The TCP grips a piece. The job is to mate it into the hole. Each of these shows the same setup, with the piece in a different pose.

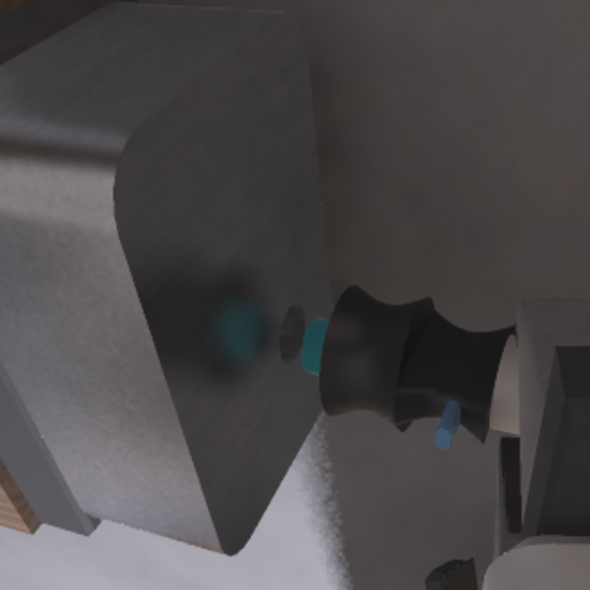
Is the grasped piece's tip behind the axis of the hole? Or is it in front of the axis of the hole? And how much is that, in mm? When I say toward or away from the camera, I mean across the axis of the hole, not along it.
1.5 mm in front
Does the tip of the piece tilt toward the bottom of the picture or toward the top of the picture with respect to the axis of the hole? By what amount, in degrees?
0°
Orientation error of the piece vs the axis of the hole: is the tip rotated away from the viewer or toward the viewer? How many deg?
0°
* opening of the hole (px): [292, 334]
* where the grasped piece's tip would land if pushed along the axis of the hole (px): [287, 340]

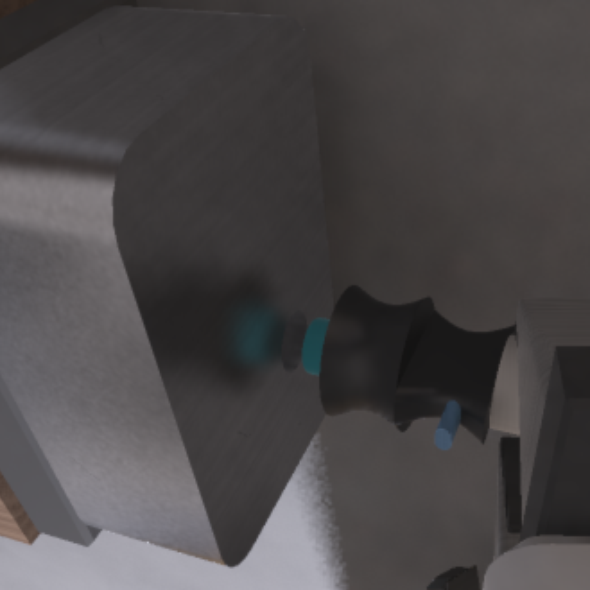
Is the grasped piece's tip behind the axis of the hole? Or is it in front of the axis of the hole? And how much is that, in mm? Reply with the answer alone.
0.0 mm
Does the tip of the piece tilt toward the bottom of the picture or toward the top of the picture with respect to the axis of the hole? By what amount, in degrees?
0°
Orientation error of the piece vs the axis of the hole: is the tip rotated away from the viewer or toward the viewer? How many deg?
0°
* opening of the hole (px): [294, 341]
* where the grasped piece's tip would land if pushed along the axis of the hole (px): [294, 341]
